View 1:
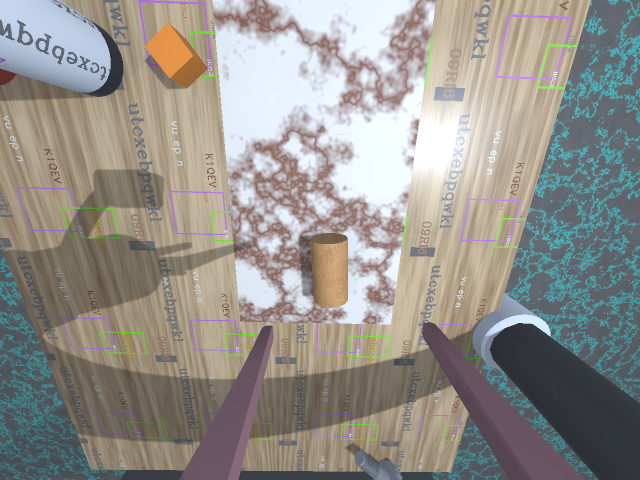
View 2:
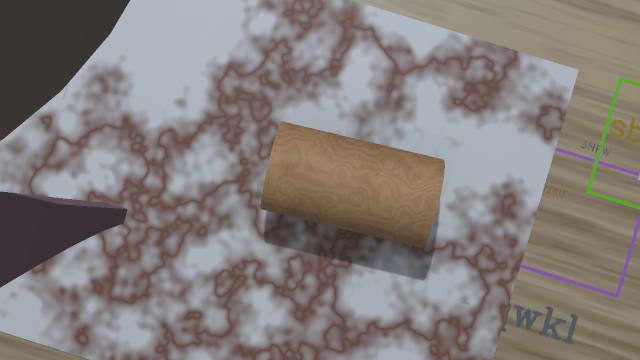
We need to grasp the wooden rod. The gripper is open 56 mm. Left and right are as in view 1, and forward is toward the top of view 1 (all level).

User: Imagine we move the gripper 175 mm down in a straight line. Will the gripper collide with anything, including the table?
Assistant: No
